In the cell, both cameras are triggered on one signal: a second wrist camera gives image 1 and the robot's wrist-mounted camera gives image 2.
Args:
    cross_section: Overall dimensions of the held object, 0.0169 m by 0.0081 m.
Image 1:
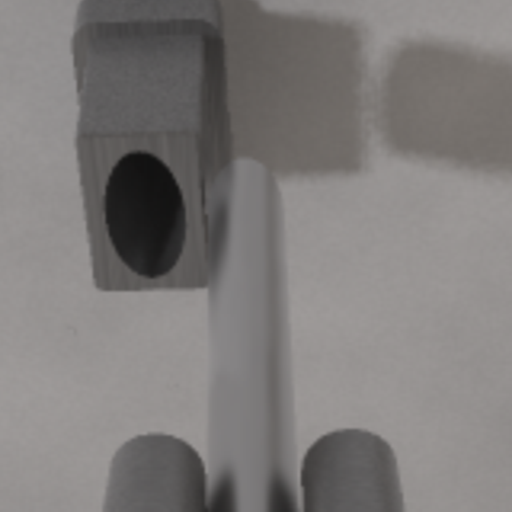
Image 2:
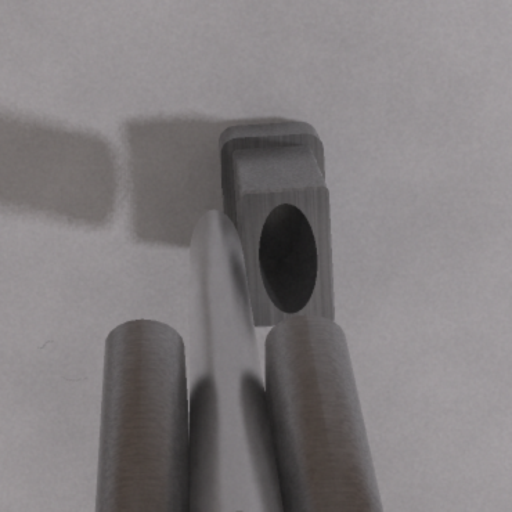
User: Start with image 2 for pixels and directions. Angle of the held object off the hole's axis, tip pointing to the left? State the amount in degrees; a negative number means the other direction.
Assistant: 0

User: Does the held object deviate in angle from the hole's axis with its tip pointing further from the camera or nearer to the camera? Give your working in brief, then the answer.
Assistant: If it were straight, the held object would be seen about 25° from end-on
It's seen about 21° from end-on
Its rear end leans 25 - 21 = 4° nearer to the camera, so its tip points further from the camera
Answer: Further

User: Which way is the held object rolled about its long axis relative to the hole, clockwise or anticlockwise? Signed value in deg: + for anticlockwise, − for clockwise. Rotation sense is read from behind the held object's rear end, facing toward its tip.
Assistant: -1
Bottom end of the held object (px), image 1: (246, 217)
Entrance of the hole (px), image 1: (145, 216)
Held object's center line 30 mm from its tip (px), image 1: (251, 436)
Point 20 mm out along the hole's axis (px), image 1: (135, 344)
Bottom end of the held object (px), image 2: (216, 265)
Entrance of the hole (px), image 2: (288, 259)
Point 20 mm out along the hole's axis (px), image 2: (306, 327)
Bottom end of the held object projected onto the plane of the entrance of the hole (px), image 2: (216, 262)
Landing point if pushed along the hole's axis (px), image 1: (246, 212)

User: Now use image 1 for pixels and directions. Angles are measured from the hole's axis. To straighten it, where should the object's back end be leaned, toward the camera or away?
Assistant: It should be leaned toward the camera.

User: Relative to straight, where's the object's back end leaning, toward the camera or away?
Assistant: It's leaning away from the camera.
